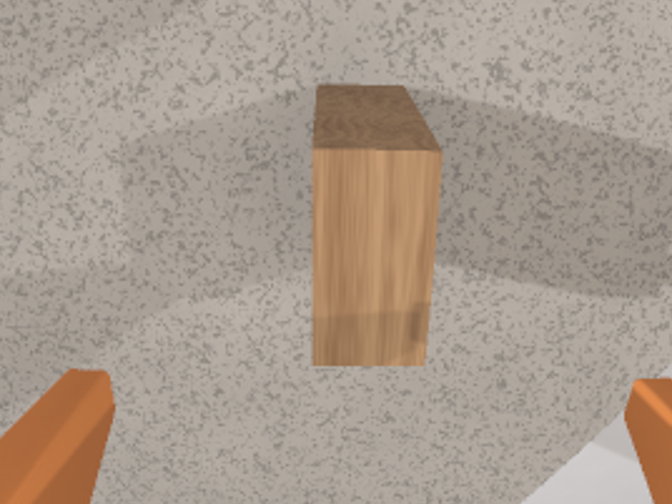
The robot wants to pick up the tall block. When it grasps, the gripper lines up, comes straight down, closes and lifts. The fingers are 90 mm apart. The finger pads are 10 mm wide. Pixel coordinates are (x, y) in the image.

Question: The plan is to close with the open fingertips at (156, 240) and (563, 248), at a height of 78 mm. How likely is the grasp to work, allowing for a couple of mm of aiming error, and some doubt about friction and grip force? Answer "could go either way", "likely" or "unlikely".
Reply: unlikely
